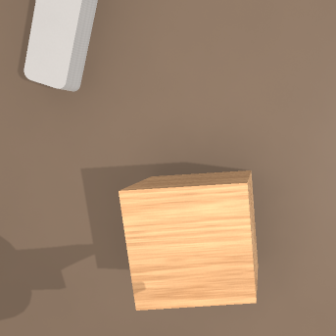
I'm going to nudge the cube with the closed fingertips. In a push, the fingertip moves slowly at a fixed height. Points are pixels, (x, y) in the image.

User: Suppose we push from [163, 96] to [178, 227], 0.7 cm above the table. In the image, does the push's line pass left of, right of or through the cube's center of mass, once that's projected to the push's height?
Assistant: Left of it

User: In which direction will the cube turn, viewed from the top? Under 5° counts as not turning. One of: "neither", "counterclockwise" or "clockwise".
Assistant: counterclockwise
